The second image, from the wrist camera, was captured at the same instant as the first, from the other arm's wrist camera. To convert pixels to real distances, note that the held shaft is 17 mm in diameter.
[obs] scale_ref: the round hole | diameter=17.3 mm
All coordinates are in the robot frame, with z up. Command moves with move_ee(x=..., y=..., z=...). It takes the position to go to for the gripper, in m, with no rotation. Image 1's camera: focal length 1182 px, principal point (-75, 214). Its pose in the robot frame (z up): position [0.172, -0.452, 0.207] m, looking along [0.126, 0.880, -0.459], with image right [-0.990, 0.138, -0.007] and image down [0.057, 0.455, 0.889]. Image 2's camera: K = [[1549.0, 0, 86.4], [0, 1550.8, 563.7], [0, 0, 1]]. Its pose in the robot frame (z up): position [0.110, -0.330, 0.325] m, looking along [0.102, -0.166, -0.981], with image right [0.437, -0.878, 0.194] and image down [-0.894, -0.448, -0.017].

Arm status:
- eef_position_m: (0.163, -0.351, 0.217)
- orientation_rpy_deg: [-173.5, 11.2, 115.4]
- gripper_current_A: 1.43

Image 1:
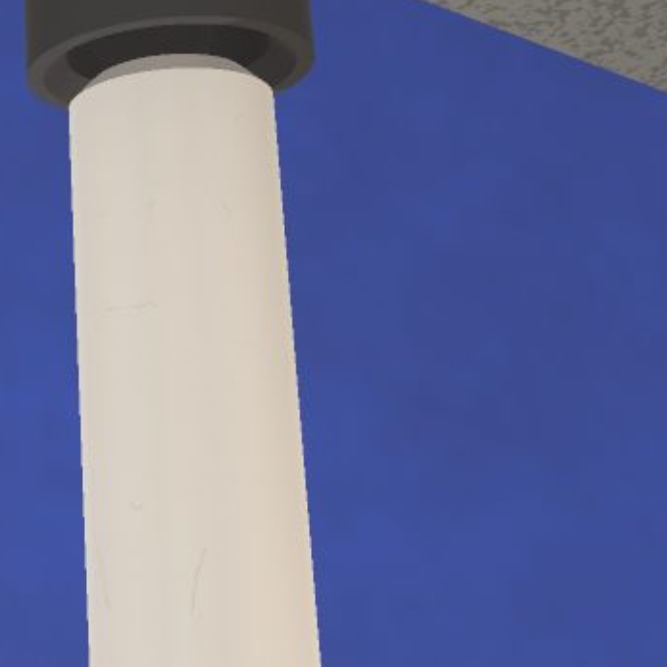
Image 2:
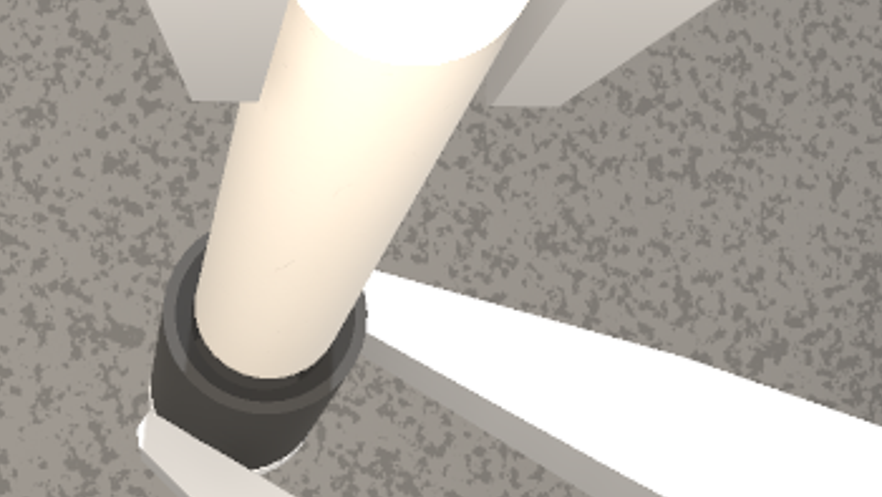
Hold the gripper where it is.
move_ee(x=0.163, y=-0.351, z=0.217)
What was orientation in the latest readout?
[-173.5, 11.2, 115.4]
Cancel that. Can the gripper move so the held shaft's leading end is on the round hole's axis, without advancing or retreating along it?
move_ee(x=0.163, y=-0.351, z=0.217)
